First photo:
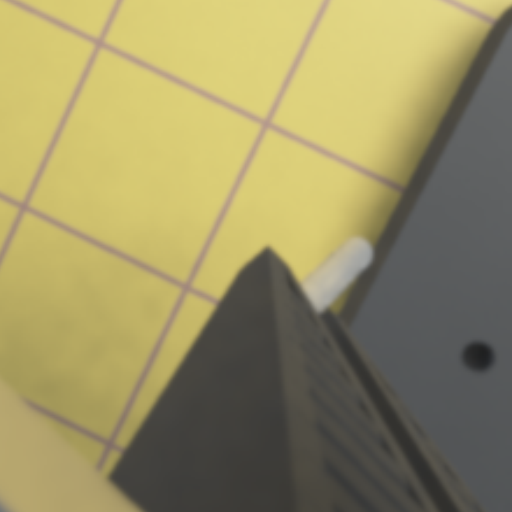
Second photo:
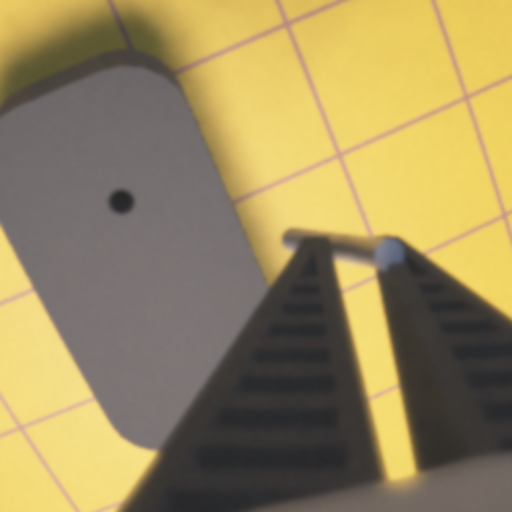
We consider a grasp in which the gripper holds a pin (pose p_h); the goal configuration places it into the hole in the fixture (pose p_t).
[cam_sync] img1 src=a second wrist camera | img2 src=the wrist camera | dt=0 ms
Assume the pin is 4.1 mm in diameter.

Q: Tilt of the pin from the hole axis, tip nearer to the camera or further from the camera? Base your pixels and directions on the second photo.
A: further

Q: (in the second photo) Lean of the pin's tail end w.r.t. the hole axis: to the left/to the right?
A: right

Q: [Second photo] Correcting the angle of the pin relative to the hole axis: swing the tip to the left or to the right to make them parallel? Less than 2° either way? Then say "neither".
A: right
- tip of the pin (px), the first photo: [356, 252]
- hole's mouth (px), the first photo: [477, 358]
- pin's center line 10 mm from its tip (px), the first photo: [332, 276]
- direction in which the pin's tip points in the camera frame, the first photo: [0.42, -0.19, 0.89]
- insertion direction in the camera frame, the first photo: [0.10, -0.09, 0.99]
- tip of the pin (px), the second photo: [292, 239]
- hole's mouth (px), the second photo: [121, 201]
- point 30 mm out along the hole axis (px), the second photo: [124, 267]
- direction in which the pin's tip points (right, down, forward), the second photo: [-0.31, 0.07, 0.95]
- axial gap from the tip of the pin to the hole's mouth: 23.6 mm
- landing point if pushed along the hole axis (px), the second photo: [268, 191]
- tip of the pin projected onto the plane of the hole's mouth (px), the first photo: [349, 220]

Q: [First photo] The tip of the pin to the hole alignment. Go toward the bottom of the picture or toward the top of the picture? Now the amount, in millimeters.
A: 20.3 mm down

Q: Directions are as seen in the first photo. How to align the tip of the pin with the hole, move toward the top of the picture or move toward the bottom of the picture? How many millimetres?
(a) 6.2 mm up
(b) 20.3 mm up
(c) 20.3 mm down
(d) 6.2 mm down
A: c
